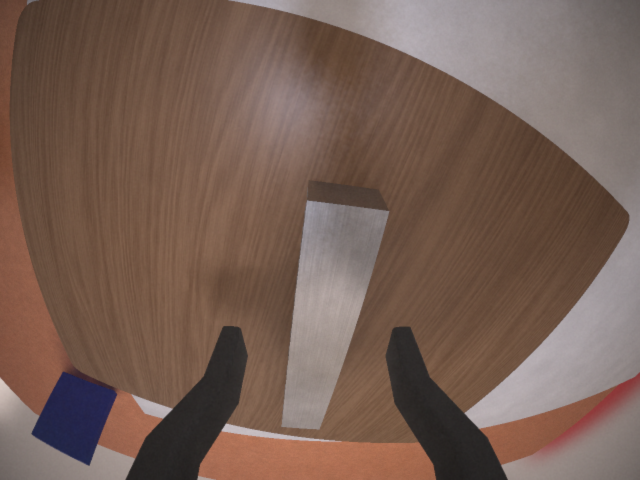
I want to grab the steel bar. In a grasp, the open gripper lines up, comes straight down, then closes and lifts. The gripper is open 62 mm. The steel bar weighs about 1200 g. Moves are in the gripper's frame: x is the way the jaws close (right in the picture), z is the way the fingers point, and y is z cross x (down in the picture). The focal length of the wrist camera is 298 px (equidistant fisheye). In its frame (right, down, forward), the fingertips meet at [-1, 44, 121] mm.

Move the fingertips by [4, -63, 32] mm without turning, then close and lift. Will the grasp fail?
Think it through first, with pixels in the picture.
Open fingertips: [249, 175] and [403, 177]
Their height above the table: 16 mm
Way in: clear.
The fingers overlap it by 7 mm from their tips.
They meet a corner or a slope.
That's too steep for friction to hold.
Answer: Yes.

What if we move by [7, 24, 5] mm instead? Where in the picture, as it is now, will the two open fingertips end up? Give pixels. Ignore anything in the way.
[267, 365] and [391, 364]

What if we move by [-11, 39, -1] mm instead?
[237, 387] and [355, 390]

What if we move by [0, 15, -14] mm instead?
[245, 388] and [387, 388]

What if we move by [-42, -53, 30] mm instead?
[153, 201] and [289, 197]

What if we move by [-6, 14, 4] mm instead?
[239, 354] and [370, 356]

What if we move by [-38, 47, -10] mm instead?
[191, 404] and [303, 413]

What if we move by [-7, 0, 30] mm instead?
[241, 296] and [364, 297]

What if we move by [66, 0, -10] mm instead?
[401, 362] and [521, 346]
